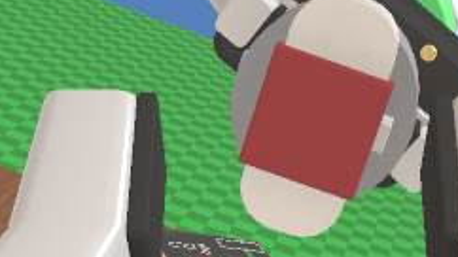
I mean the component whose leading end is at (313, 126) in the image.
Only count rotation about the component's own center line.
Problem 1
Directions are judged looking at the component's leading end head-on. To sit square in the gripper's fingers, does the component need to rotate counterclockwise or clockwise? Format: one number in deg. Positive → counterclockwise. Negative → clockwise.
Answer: -21
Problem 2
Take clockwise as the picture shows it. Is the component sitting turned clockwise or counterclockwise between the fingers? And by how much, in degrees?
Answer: counterclockwise, 21 deg
